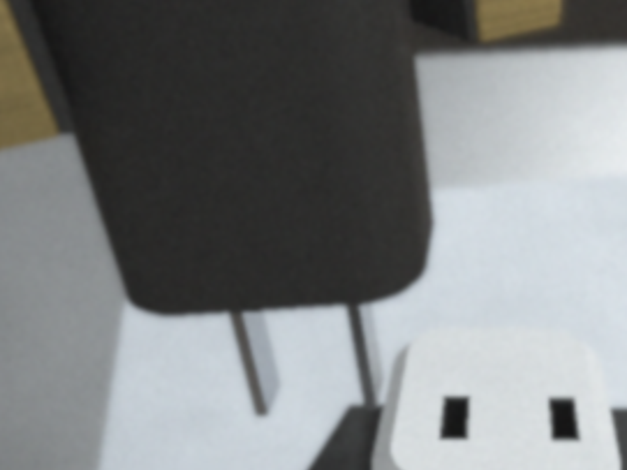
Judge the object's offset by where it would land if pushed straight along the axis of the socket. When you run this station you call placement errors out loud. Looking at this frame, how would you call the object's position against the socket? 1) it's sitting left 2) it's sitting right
1

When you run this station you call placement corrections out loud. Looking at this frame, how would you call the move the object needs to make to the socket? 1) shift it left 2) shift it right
2

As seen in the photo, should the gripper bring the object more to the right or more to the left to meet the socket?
It should bring it more to the right.

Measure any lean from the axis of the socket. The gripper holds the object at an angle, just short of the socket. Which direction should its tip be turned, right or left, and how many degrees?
Left, 4 degrees

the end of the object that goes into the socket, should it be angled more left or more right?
left

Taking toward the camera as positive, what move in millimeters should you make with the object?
5.0 mm

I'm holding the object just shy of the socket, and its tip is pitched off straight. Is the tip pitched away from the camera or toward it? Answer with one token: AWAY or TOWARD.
TOWARD

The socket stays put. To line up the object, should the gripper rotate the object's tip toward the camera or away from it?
Rotate the tip 2° away from the camera.

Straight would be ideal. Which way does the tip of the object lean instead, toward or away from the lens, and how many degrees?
Toward the lens, 2°
